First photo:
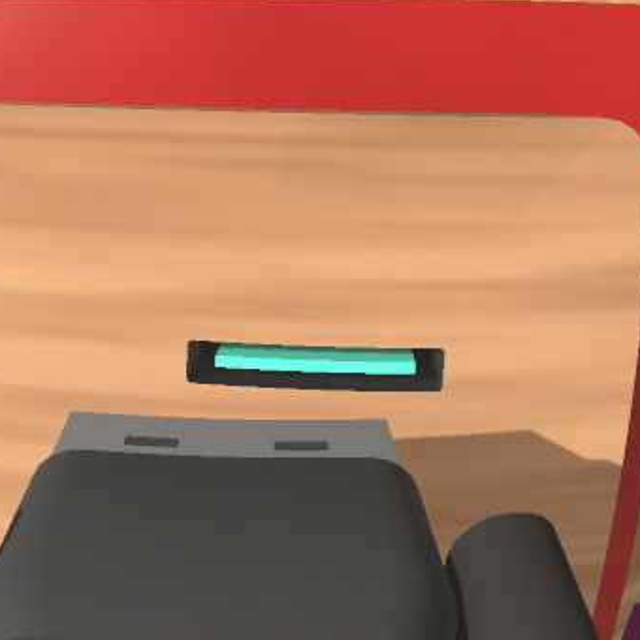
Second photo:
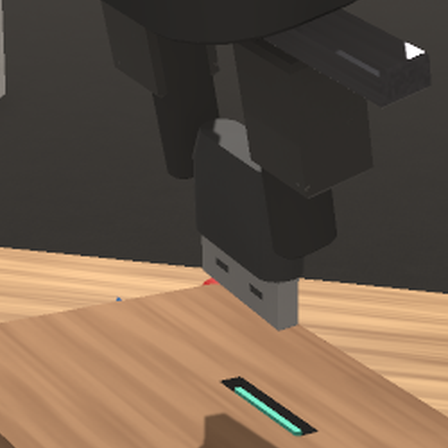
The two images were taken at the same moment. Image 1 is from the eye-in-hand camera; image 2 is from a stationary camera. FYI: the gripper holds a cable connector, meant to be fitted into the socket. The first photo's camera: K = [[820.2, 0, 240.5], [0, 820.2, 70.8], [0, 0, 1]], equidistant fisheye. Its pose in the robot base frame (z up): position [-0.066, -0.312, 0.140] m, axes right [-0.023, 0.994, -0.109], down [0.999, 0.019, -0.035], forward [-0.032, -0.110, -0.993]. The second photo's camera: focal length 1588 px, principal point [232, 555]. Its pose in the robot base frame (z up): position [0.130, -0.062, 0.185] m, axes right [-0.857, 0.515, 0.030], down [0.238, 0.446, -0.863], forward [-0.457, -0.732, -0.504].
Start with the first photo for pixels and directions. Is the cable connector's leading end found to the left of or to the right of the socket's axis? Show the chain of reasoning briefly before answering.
Leading end at [227, 439], socket at [314, 368]
Gap along the axis ≈ 21.1 mm
Pushed straight in, it lands at [249, 369]
Its miss has a component of 63.7 px left
Scale that way ≈ 8.45 px/mm
Offset = 63.7 / 8.45 = 7.5 mm
So: Left
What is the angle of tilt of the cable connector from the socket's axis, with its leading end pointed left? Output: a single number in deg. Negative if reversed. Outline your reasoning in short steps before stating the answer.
Leading end at [227, 439]
20 mm back along its center line: [219, 571]
If it were straight, that would be at [193, 544]
The difference has a component of 31.0 px right
At about 13.83 px/mm, that's 31.0 / 13.83 = 2.2 mm
Its rear end leans asin(2.2 / 20) = 6° that way, so its leading end points left
So: +6
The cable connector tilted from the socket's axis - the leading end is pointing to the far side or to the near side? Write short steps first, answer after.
Leading end at [227, 439]
20 mm back along its center line: [219, 571]
If it were straight, that would be at [193, 544]
The difference has a component of 22.0 px to the far side
At about 10.96 px/mm, that's 22.0 / 10.96 = 2.0 mm
Its rear end leans asin(2.0 / 20) = 6° that way, so its leading end points to the near side
So: Near side
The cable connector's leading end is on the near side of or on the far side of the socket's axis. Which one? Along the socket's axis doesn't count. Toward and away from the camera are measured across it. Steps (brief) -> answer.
The first photo: leading end at [227, 439], socket at [314, 368]
The second photo: leading end at [249, 297], socket at [267, 405]
Let g be the gap along the axis, d the offset away from the first photo's camera, and s the offset to the right in the first photo
s ≈ -7.5 mm
In the first photo it looks 7.5 mm out along the axis: 0.32 g + 0.94 d + 0.11 s = 7.5
In the second photo it looks 21.8 mm out along the axis: 0.91 g - 0.18 d - 0.38 s = 21.8
Solving: g = 21.2 mm, d = 1.7 mm
So: Far side
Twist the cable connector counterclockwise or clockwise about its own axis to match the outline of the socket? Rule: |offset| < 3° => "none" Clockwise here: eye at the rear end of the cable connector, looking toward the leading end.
none
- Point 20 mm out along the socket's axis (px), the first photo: [310, 434]
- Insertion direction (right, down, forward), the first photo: [0.11, 0.03, 0.99]
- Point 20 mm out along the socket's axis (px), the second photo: [271, 314]
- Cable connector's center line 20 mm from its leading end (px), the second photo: [248, 207]
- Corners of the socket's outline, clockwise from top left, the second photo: [218, 381], [240, 376], [319, 431], [296, 437]
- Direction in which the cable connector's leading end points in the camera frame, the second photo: [0.02, 0.78, 0.62]
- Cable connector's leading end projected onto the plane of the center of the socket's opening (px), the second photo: [245, 392]
